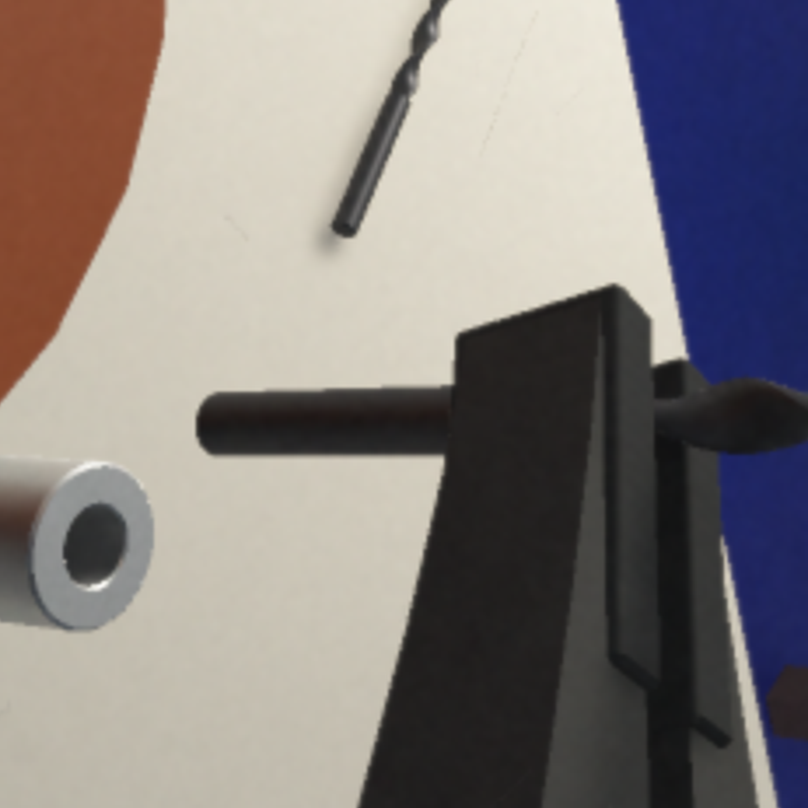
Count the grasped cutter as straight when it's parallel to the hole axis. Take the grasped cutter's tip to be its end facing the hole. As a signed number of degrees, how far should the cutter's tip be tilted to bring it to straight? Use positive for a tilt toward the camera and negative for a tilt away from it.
+2.4°
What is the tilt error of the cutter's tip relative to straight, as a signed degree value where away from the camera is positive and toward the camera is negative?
+2.4°
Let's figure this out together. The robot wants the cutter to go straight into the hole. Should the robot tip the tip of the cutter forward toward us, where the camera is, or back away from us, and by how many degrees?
Forward toward us, 2.4 degrees.
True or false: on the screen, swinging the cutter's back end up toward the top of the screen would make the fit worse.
True
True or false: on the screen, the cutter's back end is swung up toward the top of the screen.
True
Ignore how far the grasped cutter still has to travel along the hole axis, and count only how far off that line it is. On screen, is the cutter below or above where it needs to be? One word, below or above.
above
